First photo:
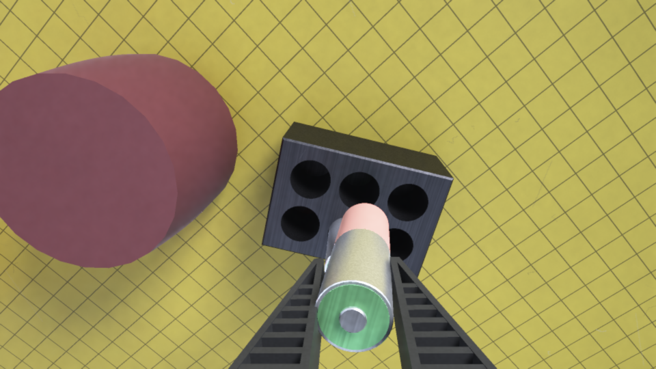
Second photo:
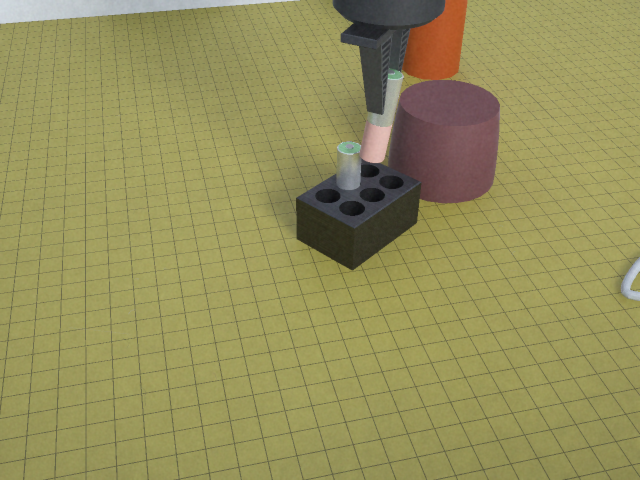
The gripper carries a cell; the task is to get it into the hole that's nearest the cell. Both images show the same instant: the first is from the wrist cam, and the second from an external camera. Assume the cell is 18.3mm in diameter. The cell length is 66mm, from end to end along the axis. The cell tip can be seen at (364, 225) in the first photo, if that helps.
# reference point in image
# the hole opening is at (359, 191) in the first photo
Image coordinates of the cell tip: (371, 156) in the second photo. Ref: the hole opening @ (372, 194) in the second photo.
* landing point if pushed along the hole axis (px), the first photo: (362, 194)
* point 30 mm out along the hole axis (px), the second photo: (374, 160)
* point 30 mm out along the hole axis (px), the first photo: (360, 218)

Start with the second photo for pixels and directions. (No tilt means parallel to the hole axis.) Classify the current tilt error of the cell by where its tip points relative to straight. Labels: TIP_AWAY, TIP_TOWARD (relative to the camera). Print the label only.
TIP_TOWARD
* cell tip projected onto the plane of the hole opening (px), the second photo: (369, 195)
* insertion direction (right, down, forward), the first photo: [0.05, -0.34, 0.94]

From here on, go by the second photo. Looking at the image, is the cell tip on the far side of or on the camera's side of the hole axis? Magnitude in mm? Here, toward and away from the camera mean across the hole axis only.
camera's side, 1 mm

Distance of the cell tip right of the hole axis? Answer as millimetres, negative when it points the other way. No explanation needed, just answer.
-2

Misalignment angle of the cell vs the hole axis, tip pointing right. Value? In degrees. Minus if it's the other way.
-8

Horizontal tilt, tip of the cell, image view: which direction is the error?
Left
